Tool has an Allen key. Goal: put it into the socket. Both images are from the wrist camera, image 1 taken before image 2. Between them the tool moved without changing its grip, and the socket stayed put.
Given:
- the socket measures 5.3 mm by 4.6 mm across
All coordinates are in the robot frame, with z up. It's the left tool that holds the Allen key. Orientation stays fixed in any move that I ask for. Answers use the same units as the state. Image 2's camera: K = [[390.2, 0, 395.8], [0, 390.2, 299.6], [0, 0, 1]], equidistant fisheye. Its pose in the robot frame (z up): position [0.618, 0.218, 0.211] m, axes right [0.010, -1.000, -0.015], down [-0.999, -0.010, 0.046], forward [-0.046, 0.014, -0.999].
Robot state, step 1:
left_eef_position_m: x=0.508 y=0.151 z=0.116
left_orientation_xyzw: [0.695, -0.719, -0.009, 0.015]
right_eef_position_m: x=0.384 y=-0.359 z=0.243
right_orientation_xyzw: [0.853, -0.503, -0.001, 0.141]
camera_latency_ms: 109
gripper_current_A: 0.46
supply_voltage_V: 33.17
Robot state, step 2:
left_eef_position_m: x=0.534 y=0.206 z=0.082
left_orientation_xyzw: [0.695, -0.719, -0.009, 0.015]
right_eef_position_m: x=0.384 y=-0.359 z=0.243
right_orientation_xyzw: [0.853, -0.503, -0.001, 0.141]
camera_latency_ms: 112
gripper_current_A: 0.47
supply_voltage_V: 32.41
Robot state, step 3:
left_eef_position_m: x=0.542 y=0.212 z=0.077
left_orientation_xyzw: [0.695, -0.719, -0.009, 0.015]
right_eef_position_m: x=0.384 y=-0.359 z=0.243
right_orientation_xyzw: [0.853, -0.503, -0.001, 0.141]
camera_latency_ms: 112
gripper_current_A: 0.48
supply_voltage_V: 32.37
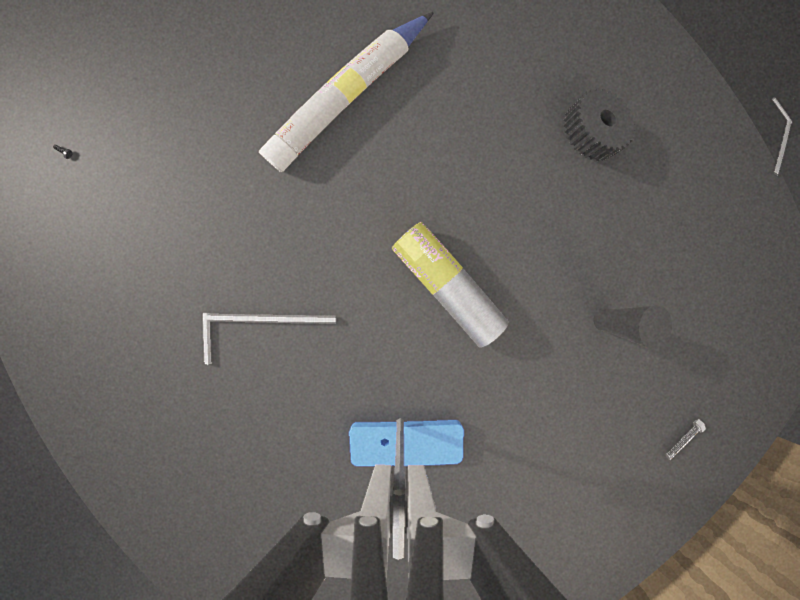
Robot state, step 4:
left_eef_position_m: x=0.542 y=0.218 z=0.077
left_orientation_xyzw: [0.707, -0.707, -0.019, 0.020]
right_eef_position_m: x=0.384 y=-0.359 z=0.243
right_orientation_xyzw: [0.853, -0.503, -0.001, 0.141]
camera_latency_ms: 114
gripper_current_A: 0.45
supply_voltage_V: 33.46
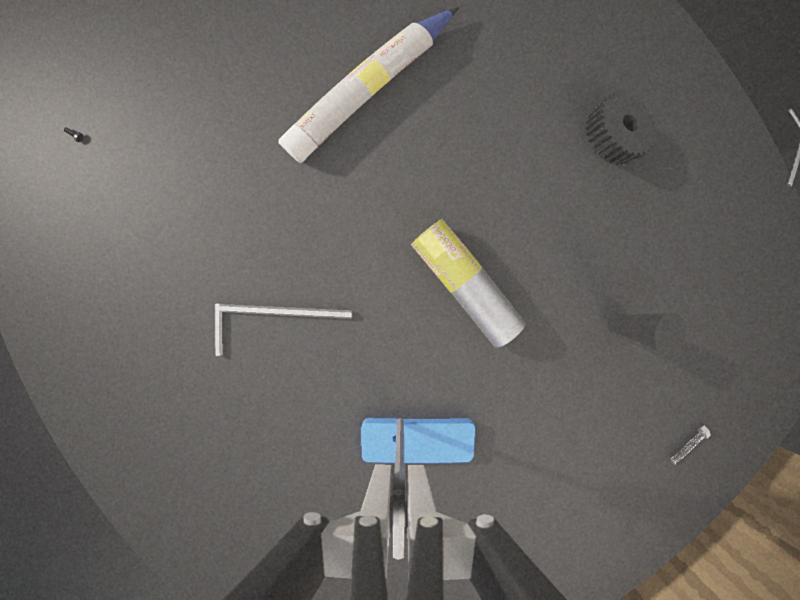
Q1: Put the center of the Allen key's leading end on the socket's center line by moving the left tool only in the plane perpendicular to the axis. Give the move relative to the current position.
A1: x=-0.011 y=0.002 z=0.000
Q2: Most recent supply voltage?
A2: 33.46 V
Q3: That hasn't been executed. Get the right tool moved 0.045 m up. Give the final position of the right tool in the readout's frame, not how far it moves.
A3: x=0.384 y=-0.359 z=0.288
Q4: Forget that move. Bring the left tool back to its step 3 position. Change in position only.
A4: x=0.000 y=-0.006 z=0.000
